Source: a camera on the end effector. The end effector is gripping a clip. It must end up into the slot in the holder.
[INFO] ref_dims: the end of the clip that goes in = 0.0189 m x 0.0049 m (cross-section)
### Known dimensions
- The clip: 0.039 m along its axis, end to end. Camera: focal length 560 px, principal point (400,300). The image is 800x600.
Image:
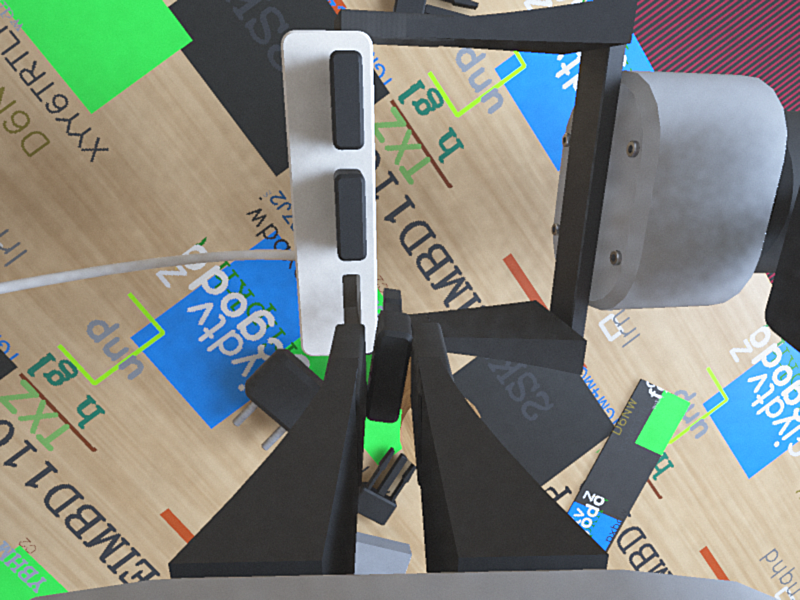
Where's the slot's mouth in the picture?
(352,305)

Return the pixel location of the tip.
(387,316)

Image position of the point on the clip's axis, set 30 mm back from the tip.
(388,362)

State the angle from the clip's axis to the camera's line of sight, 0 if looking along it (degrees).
21.2 degrees

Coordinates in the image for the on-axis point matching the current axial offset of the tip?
(353,315)

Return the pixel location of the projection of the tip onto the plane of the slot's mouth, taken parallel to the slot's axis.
(384,305)

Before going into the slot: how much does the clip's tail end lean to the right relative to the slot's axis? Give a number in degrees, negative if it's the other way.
-5.8

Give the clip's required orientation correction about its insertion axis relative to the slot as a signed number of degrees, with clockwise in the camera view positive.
-9.2°

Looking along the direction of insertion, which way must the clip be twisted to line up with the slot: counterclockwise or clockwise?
counterclockwise

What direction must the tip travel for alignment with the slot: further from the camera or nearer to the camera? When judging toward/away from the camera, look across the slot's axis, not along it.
nearer

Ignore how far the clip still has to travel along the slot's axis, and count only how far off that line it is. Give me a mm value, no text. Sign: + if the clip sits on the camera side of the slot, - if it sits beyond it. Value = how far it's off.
-2.5

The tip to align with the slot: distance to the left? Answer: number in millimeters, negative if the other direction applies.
9.5

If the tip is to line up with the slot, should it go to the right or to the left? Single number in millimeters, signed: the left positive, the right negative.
9.5

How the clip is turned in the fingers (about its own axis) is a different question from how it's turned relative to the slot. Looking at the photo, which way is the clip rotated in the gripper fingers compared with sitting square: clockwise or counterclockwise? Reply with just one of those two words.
clockwise

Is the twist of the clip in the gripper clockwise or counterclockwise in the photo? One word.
clockwise
